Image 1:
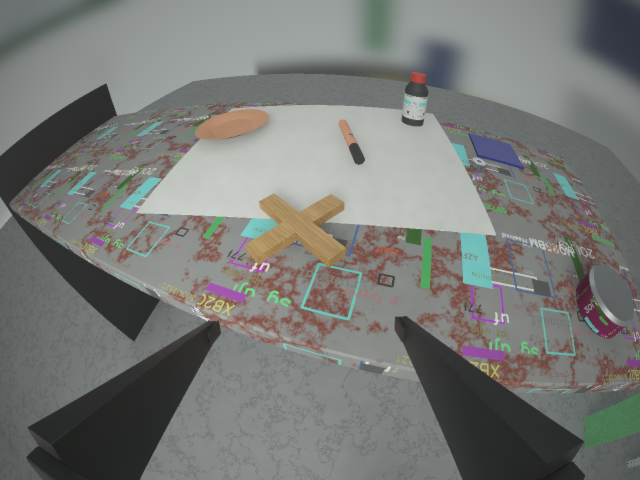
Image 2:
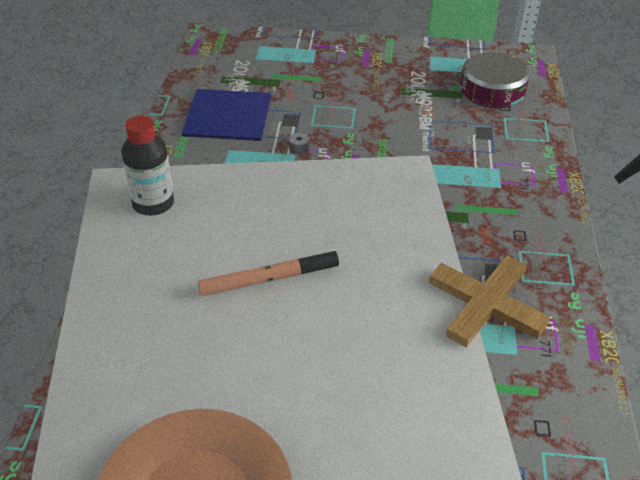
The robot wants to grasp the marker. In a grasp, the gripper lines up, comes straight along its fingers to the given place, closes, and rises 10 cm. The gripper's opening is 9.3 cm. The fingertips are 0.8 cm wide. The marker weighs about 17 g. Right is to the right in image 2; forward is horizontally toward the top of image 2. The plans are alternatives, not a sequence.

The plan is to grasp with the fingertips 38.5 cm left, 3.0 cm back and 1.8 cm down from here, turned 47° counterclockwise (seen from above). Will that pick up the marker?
No.

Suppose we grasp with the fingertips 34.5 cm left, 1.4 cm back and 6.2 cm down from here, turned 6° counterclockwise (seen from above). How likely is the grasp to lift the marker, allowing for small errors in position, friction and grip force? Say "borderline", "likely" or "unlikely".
borderline

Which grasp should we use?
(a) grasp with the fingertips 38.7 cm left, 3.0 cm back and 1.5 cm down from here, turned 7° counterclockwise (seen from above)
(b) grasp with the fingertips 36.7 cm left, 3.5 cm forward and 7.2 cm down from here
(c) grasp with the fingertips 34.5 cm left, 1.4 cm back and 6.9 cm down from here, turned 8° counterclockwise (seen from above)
(c)

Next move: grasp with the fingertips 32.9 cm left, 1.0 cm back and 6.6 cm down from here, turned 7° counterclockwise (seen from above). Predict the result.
It's held firmly, and lifts cleanly.
